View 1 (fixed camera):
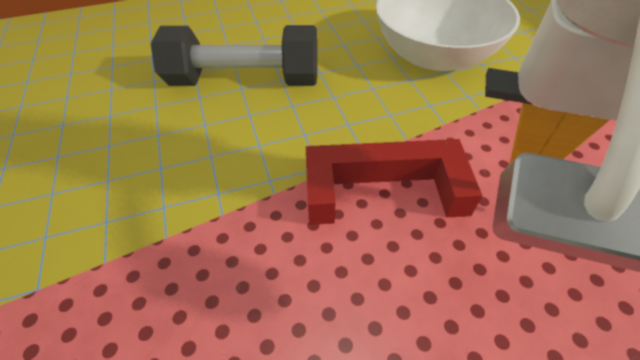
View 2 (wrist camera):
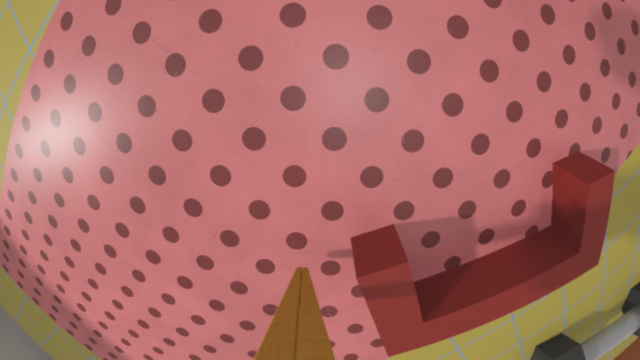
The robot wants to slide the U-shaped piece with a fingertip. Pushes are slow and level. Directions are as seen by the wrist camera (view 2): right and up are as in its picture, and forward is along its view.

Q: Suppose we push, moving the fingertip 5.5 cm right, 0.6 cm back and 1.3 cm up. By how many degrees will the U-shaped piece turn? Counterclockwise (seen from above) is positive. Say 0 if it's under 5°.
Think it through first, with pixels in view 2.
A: The push goes from (302, 269) to (422, 242).
In view 2, it goes mostly right.
The center of mass is at (497, 269). Projected to the push's height, it's at (494, 264).
The push's line passes above the center of mass.
Pushing right, above the center of mass, turns it clockwise.
Answer: -10
